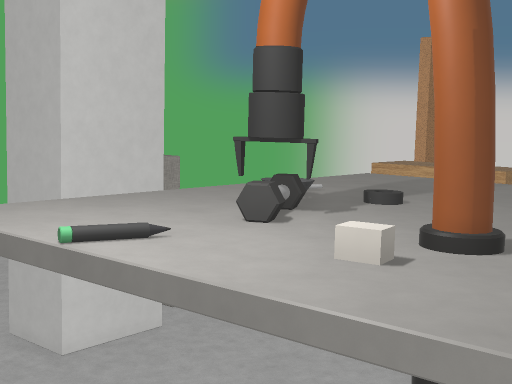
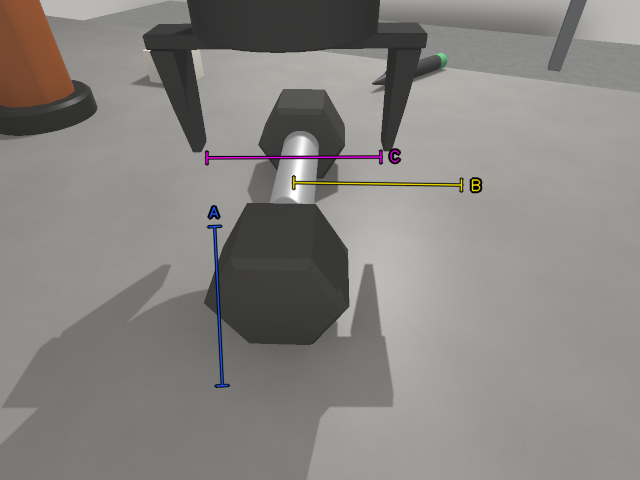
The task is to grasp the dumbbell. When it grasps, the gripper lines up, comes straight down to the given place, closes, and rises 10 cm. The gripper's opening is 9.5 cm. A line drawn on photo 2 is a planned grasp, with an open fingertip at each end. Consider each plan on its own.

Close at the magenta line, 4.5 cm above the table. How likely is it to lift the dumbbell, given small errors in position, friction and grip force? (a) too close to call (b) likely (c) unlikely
c

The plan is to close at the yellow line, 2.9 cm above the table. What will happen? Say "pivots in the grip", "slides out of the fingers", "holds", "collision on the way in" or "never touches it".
collision on the way in
